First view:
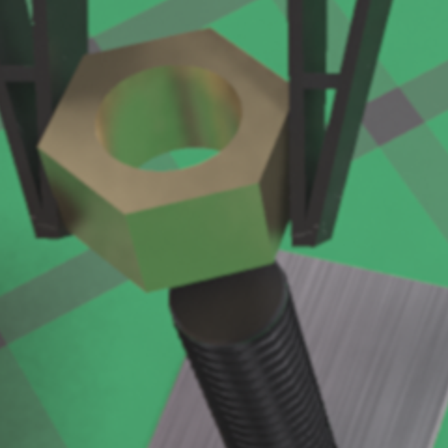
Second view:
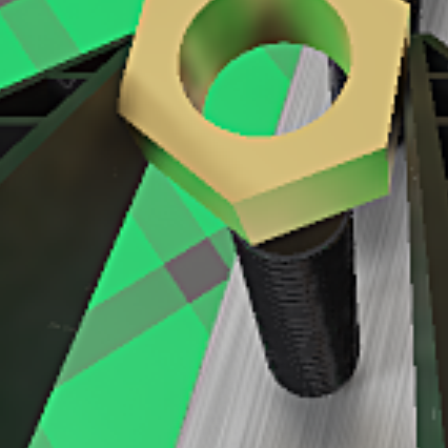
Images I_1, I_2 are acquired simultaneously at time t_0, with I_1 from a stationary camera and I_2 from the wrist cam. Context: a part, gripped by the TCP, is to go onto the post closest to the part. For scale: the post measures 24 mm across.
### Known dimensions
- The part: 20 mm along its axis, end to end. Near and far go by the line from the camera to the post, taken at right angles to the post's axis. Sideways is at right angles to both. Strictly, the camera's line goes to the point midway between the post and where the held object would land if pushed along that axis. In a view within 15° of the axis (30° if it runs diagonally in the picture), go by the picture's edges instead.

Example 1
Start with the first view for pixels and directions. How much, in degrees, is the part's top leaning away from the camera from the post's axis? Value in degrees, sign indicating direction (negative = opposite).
7

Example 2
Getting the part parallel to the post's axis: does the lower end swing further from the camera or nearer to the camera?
Further
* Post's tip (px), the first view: (226, 291)
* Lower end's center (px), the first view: (188, 199)
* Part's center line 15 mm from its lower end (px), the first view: (174, 139)
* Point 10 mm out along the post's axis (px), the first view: (216, 263)
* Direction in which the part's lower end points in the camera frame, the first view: [0.02, 0.56, 0.83]
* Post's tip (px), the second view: (288, 200)
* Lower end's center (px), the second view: (280, 112)
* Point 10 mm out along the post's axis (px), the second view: (284, 174)
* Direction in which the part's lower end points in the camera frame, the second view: [0.02, 0.41, 0.91]
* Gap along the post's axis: 31.1 mm
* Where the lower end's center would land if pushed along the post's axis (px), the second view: (294, 200)
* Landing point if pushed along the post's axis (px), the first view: (221, 291)
